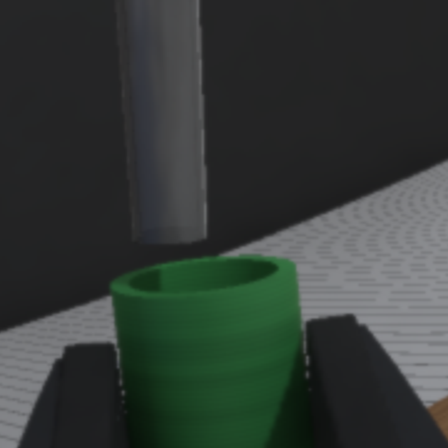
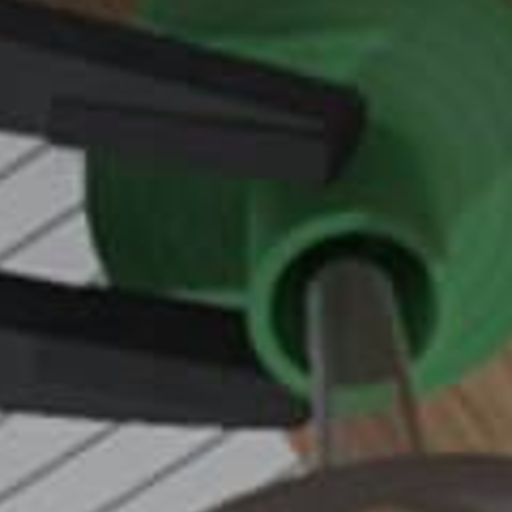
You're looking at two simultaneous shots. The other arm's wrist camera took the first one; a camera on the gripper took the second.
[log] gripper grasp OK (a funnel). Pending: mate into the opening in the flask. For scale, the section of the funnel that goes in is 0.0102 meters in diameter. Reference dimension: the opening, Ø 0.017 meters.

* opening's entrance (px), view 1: (203,275)
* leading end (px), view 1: (170,238)
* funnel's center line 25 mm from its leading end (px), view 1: (158,19)
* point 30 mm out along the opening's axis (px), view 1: (174,16)
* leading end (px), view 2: (350,298)
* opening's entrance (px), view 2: (354,310)
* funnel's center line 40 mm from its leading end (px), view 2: (379,500)
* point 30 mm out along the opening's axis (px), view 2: (372,435)
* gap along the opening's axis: 5 mm
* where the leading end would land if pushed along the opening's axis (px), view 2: (348,280)
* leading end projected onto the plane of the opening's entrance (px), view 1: (174,280)
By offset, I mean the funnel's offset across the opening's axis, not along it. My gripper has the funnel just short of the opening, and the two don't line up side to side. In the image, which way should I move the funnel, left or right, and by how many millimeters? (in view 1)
Right, 3 mm
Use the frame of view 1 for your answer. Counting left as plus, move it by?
-3 mm
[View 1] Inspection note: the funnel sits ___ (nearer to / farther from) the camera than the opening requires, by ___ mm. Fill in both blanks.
Nearer to, 1 mm
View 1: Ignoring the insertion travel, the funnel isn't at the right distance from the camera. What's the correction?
Move it farther from the camera.
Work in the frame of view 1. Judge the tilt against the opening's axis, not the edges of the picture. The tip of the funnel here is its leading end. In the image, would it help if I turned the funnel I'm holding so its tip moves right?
Yes
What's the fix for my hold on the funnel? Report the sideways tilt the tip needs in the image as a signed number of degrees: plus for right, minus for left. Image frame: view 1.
3°
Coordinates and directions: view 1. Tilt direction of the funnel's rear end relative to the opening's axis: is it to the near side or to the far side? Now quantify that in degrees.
far side, 1 degree
